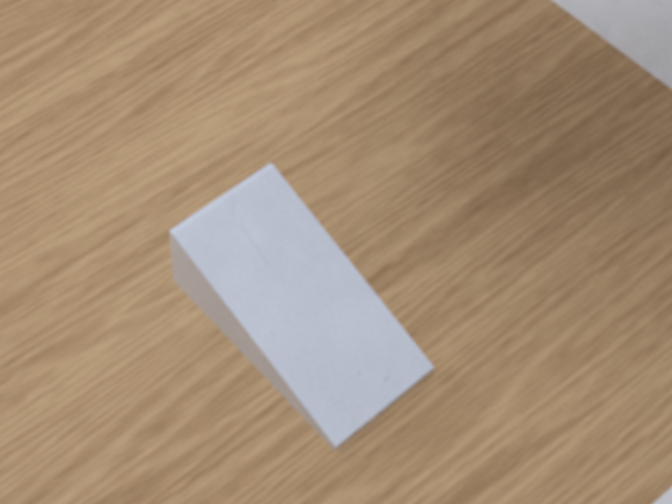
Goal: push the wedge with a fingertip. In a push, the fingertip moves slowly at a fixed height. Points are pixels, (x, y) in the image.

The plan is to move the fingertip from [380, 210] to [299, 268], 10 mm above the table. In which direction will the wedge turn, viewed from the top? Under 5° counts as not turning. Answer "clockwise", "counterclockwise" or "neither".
neither
